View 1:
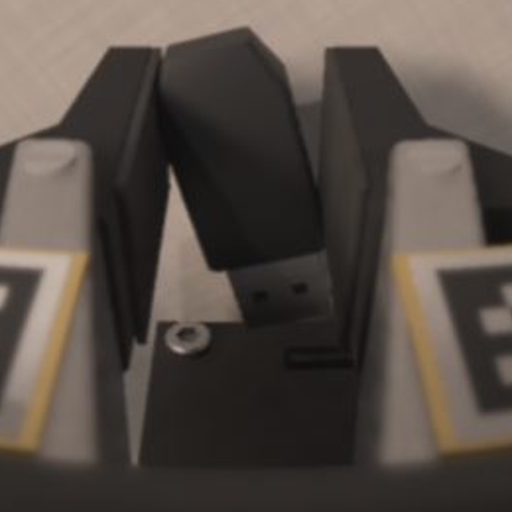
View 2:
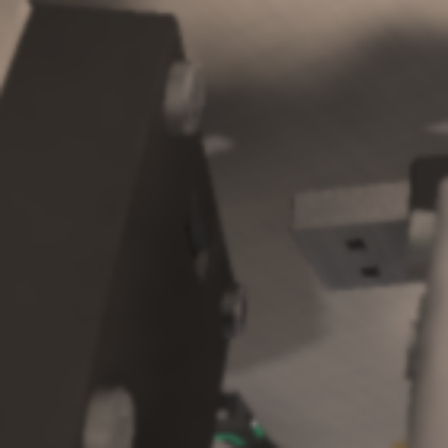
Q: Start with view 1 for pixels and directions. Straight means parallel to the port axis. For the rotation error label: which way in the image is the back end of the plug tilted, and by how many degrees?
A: Left, 15°

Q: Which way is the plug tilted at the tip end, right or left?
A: Right

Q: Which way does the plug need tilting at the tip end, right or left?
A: Left

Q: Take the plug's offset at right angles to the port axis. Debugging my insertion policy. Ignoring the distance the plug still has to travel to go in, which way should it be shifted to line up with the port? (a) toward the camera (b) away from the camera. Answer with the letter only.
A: b

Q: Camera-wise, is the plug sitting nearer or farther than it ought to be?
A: nearer

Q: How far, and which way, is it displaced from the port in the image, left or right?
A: 5.5 mm left

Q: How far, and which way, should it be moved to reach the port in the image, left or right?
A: 5.5 mm right

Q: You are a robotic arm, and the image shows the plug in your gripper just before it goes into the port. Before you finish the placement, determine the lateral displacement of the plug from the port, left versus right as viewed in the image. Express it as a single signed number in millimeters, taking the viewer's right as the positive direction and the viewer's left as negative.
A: -5.5 mm
